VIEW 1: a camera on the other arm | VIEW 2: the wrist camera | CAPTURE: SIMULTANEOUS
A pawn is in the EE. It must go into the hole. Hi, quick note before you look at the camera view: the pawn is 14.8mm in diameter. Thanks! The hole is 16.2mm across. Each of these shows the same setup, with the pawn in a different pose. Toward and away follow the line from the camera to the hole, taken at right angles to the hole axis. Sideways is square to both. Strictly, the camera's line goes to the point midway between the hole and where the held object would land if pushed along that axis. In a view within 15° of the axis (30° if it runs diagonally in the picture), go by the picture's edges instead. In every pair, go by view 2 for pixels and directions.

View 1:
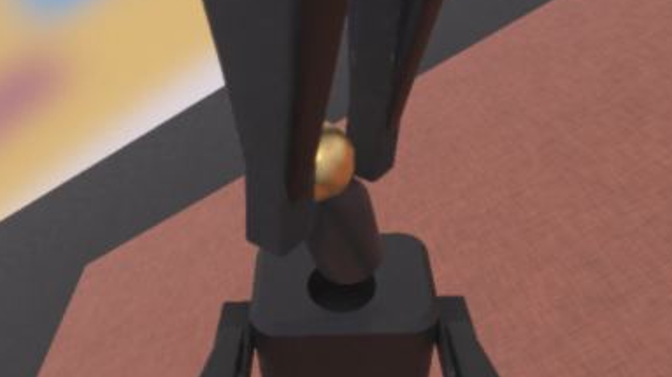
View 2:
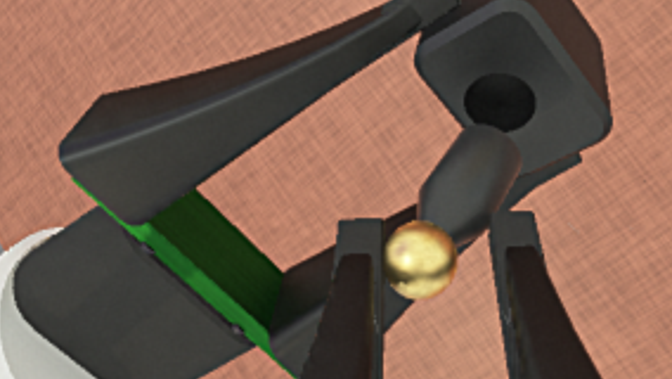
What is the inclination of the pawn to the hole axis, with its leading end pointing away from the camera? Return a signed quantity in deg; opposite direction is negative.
-1

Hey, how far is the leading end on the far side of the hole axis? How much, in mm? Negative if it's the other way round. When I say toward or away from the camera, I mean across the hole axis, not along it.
3.1

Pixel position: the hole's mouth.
[499, 103]

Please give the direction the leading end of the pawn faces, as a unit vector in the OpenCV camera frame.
[0.45, -0.47, 0.76]

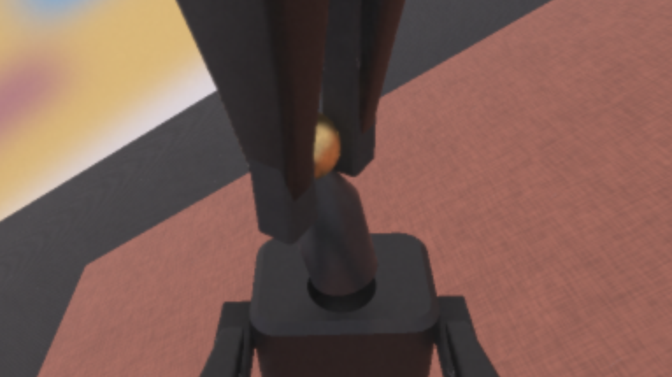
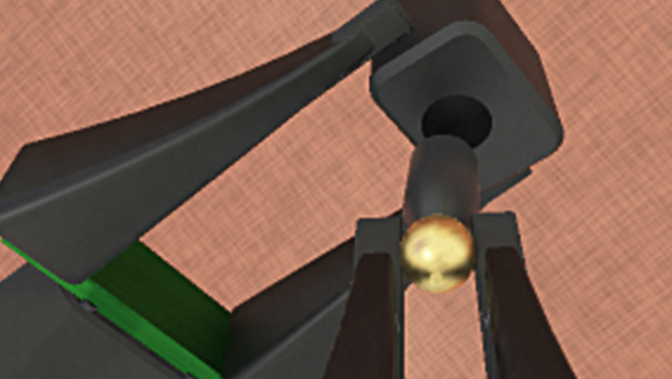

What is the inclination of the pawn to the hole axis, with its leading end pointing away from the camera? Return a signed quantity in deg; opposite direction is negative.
12

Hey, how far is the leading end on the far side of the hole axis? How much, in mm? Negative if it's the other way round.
2.7

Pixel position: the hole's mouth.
[456, 124]

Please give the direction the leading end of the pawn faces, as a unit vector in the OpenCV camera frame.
[0.07, -0.32, 0.94]

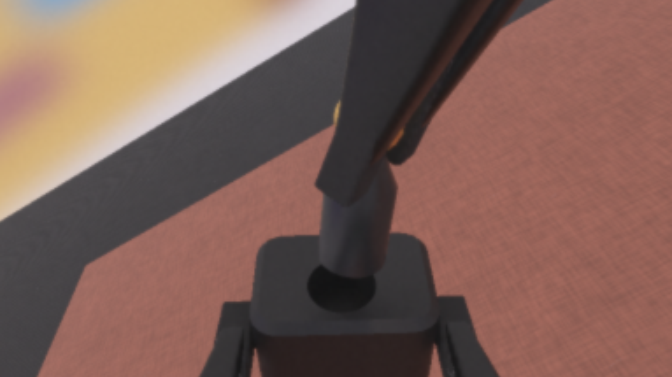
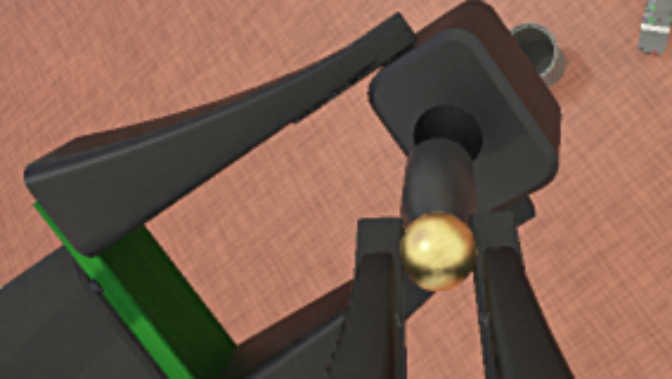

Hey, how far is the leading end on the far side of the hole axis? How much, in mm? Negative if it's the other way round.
2.5

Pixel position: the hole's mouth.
[447, 138]

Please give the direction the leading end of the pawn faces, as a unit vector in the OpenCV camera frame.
[0.04, -0.28, 0.96]

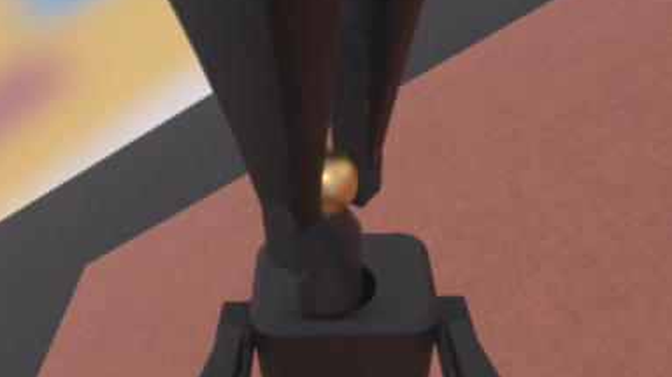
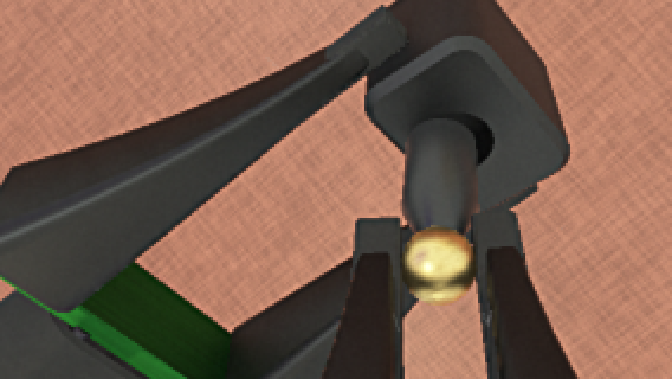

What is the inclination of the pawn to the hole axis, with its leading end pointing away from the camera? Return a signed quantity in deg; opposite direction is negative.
-1

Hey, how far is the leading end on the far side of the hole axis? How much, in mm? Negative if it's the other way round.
-1.2

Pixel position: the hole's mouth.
[456, 142]

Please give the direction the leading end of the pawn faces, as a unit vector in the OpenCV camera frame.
[0.04, -0.53, 0.85]

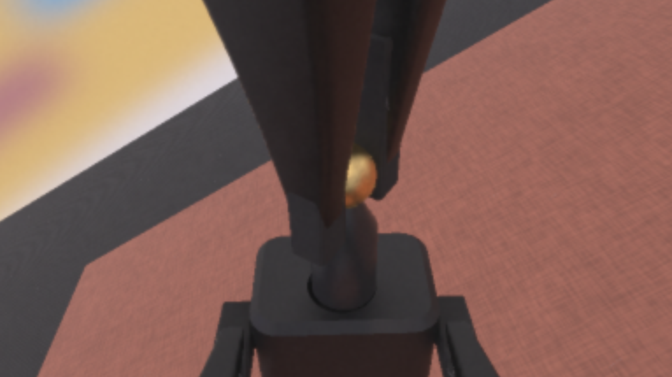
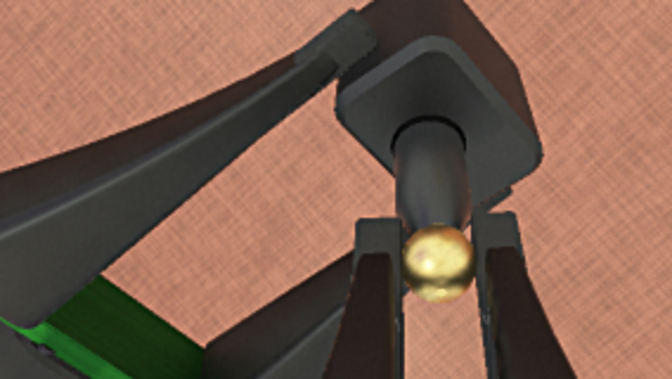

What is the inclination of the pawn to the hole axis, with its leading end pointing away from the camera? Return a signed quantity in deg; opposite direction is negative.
0

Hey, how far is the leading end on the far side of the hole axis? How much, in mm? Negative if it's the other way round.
0.7

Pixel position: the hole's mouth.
[428, 145]

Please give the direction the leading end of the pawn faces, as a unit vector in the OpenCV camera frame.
[-0.04, -0.49, 0.87]
